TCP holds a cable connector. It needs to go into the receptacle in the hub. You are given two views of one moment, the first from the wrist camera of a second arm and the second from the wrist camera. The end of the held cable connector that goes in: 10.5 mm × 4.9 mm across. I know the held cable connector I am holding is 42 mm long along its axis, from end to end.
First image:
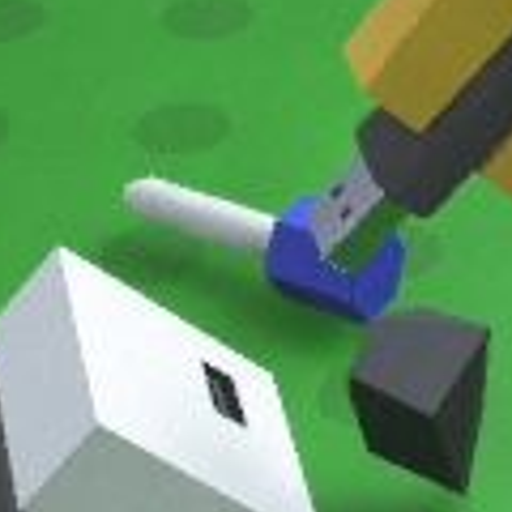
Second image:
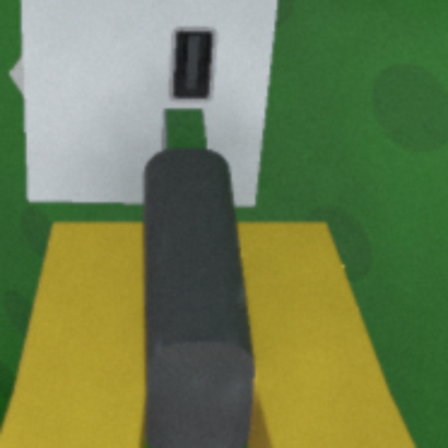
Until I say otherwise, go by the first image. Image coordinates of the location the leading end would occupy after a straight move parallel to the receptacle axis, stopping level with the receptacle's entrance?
(206, 375)

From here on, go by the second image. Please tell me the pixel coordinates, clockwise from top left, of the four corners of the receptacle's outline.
(176, 30), (213, 31), (208, 98), (172, 98)

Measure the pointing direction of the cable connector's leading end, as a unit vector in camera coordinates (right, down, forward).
[0.00, -0.58, 0.82]

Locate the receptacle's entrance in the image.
(192, 65)

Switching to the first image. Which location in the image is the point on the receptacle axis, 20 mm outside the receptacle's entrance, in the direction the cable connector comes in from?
(328, 280)

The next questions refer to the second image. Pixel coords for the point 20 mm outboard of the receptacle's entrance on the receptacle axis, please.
(199, 145)

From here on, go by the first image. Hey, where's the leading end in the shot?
(327, 243)

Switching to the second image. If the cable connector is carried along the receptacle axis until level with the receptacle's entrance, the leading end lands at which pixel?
(176, 51)

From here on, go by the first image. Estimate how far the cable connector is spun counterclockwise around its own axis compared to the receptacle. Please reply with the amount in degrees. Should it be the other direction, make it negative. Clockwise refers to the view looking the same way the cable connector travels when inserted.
1

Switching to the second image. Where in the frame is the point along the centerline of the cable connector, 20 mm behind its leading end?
(189, 249)

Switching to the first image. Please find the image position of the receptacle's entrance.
(224, 394)

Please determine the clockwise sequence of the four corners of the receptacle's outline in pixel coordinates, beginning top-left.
(201, 360), (232, 379), (247, 429), (215, 410)

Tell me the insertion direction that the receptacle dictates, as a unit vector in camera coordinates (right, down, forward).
[-0.68, 0.64, 0.37]

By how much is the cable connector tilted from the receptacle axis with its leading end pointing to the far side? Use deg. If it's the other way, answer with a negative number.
0

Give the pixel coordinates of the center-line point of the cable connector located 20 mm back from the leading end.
(437, 124)

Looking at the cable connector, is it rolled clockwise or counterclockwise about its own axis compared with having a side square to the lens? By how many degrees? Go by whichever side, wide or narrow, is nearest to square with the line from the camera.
Counterclockwise, 31 degrees

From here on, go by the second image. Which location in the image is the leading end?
(182, 144)

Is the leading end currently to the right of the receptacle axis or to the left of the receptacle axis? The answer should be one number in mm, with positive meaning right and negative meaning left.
-2.1

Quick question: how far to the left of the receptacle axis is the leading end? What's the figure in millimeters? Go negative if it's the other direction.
2.1
